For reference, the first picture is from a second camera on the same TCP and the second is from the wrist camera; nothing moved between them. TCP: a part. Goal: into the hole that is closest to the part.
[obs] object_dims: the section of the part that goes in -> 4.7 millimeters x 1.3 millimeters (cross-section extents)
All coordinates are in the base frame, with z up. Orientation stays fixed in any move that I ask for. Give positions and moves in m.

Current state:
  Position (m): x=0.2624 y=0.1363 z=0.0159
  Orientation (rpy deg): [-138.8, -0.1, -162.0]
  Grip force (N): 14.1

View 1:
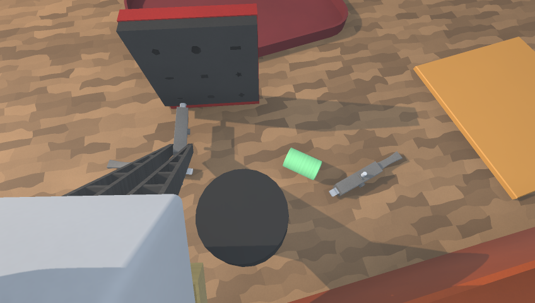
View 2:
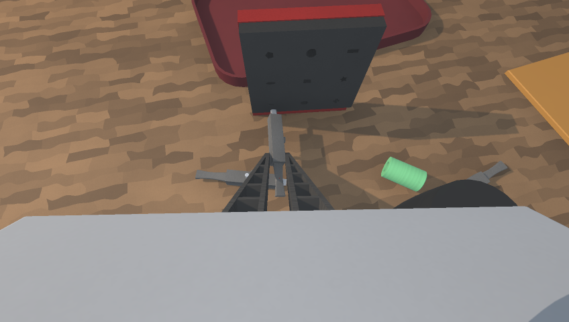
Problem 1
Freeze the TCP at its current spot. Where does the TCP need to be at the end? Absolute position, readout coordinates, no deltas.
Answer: x=0.2624 y=0.1363 z=0.0159
